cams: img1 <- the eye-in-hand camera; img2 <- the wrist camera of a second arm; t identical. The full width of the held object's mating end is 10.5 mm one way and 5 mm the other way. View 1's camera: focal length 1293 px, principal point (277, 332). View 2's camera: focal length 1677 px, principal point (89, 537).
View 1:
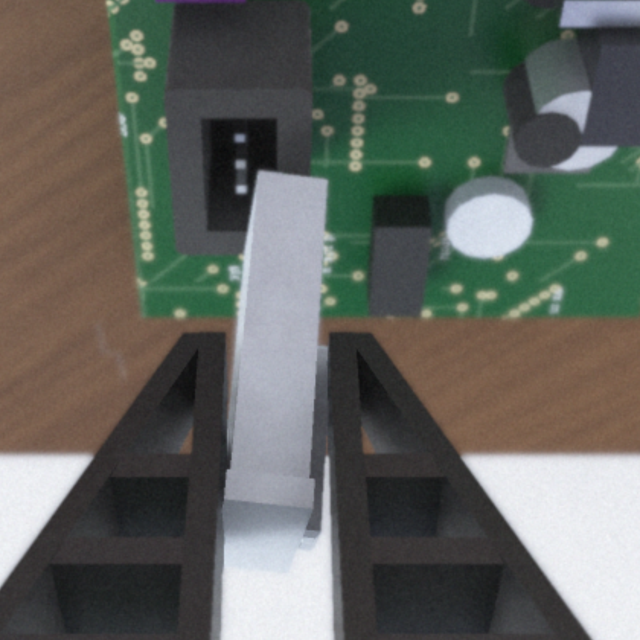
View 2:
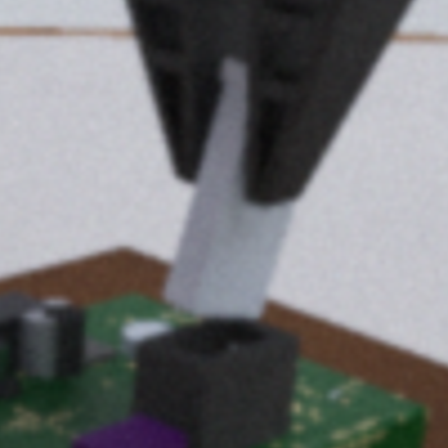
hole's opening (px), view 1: (240, 177)
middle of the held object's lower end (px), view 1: (284, 214)
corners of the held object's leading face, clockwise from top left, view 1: (258, 167), (327, 176), (307, 256), (244, 248)
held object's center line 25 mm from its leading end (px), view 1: (259, 523)
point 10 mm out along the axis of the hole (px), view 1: (237, 269)
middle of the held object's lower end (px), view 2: (211, 309)
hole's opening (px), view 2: (219, 338)
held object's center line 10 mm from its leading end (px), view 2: (238, 222)
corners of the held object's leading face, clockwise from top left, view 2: (162, 299), (229, 304), (259, 320), (191, 315)
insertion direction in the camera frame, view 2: [-0.06, 0.88, 0.47]
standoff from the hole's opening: 1.9 mm
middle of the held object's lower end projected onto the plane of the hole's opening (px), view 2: (209, 326)
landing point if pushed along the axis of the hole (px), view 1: (284, 197)
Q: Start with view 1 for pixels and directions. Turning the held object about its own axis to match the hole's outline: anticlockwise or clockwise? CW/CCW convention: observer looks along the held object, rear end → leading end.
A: anticlockwise
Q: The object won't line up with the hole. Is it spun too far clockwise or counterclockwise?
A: It's spun 7° too far clockwise.
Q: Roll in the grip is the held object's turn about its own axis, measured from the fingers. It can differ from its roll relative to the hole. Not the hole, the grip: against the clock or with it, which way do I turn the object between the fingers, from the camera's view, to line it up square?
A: against
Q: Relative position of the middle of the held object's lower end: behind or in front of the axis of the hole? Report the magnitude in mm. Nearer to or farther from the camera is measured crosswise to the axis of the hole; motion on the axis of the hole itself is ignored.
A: behind, 2.0 mm
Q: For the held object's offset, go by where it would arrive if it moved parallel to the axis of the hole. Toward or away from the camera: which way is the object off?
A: Away from the camera
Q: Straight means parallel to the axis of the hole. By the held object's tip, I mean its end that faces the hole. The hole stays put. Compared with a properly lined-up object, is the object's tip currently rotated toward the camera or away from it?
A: The tip is rotated 13° toward the camera.
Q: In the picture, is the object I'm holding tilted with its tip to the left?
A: No
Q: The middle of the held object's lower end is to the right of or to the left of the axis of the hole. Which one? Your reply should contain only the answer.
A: right
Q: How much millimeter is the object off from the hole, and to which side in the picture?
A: 3.4 mm to the right
